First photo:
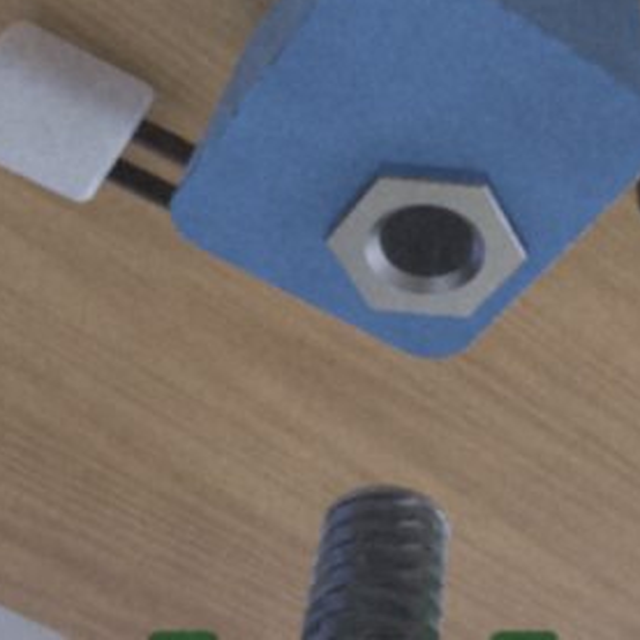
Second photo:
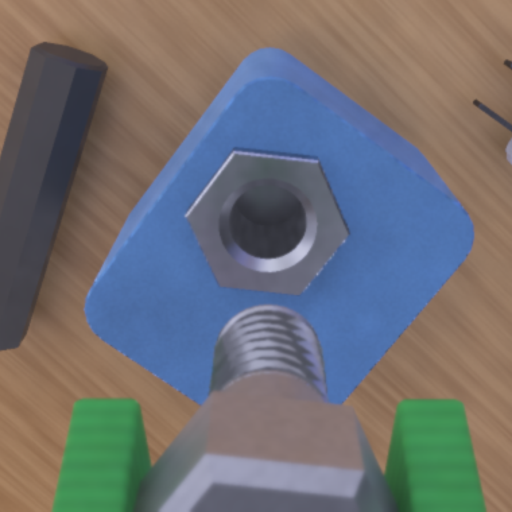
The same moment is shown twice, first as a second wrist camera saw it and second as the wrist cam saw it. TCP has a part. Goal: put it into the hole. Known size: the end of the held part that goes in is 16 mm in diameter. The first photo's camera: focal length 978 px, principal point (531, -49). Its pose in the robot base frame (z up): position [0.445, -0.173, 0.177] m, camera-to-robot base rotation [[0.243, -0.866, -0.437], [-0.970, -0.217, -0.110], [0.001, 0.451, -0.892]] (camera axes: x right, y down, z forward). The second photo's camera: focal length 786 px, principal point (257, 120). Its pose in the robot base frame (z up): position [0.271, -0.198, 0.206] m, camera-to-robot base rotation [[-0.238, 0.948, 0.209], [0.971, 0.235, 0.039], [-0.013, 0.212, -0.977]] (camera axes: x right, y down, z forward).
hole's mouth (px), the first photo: (425, 250)
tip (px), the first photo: (386, 522)
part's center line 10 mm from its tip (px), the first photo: (375, 607)
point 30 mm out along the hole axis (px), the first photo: (405, 405)
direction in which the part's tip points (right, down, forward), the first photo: [0.00, -0.45, 0.89]
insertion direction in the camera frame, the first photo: [0.00, -0.45, 0.89]
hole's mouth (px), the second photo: (267, 225)
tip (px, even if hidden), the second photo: (268, 351)
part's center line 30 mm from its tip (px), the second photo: (268, 488)
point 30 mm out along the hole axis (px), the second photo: (267, 286)
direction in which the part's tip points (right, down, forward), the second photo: [0.01, -0.21, 0.98]
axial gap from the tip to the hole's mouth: 48.2 mm
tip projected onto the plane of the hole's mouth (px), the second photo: (268, 235)
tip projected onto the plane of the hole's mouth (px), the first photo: (424, 241)

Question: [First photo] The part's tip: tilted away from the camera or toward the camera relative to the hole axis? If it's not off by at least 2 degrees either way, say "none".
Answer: none

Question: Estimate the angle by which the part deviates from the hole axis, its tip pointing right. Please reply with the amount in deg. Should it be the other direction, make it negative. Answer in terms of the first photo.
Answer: 0

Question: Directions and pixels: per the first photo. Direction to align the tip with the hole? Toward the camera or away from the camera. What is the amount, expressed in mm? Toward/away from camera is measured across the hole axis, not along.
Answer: away, 2.0 mm

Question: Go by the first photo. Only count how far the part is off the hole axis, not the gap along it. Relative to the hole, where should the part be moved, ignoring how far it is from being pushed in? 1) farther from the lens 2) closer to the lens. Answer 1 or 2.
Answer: 1

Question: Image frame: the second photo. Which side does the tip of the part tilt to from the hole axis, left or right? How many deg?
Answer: 0 degrees
